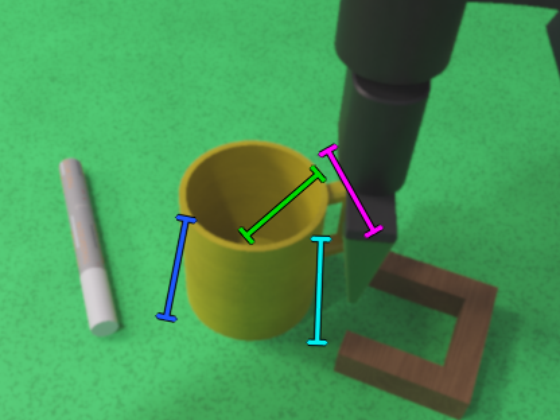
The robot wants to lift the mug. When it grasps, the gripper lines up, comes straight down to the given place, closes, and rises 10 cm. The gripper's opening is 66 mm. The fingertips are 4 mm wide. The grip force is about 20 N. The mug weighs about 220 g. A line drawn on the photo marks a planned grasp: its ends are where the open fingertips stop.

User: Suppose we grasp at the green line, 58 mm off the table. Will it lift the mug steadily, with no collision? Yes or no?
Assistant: Yes
